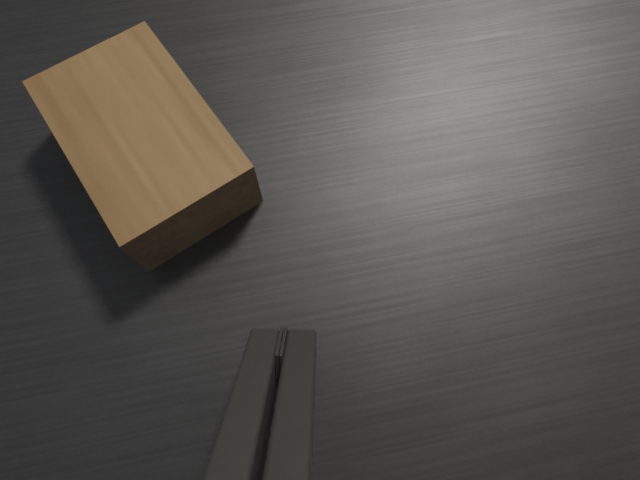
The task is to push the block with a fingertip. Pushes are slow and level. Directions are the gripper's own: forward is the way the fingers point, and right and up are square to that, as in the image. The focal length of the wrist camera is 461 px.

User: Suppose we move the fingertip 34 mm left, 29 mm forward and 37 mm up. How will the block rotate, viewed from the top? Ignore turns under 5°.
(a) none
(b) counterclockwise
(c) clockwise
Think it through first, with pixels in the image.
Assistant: The push goes from (284, 344) to (178, 184).
In the image, it goes mostly up.
The center of mass is at (146, 143).
The push's line passes through the center of mass.
Pushing up, through the center of mass, slides it with almost no turn.
Answer: a
